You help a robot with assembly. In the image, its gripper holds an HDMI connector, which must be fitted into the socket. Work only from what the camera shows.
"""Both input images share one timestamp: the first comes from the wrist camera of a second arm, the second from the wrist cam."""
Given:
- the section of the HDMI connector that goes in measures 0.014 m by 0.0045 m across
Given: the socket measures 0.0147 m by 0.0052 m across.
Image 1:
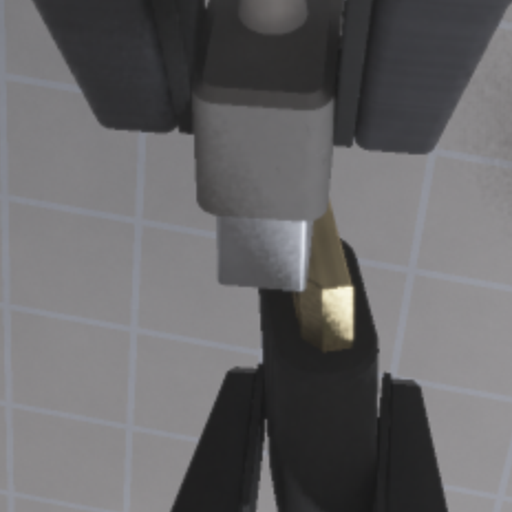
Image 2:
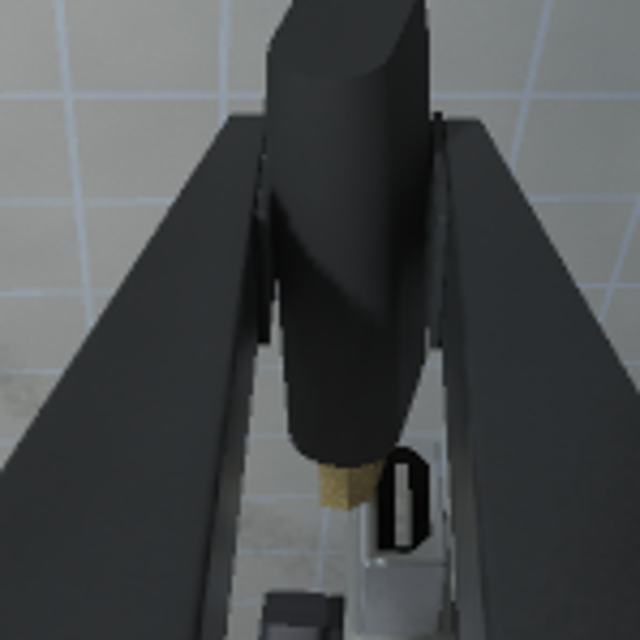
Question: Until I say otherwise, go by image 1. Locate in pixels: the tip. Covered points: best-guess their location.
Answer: (314, 234)

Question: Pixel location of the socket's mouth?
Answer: (270, 218)

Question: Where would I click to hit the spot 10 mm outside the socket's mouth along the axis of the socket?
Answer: (270, 288)

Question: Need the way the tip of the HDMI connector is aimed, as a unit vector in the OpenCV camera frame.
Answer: [0.00, -0.72, -0.69]

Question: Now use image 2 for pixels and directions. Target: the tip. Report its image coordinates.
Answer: (362, 459)

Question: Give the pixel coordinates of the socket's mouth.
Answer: (402, 497)

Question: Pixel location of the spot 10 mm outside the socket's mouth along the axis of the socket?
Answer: (407, 421)

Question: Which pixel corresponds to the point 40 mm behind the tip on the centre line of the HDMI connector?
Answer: (350, 112)

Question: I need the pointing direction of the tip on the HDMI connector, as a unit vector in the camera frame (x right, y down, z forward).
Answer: [0.04, 0.75, 0.65]

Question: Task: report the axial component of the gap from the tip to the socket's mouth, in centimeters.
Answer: 0.35 cm

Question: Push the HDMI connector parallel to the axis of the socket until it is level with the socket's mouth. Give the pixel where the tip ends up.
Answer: (361, 484)

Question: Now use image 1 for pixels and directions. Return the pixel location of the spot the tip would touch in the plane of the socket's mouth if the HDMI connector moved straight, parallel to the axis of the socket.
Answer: (316, 209)

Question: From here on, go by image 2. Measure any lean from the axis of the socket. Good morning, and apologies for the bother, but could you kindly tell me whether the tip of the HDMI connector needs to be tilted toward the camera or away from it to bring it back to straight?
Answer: Toward

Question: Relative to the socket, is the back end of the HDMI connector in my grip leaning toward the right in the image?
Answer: No

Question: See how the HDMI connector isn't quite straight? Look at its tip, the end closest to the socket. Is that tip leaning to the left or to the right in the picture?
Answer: Right

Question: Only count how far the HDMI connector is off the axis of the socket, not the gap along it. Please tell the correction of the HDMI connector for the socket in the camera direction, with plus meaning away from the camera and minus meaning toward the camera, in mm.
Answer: -1.5 mm

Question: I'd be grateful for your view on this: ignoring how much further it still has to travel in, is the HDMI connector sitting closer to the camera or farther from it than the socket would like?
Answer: farther

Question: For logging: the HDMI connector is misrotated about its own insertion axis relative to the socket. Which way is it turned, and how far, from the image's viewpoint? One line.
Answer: clockwise 14 degrees

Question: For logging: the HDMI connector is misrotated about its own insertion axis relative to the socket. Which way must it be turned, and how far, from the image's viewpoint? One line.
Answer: counterclockwise 14 degrees

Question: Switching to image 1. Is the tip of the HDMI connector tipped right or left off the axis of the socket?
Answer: left

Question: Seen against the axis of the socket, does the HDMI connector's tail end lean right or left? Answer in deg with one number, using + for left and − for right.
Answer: -3
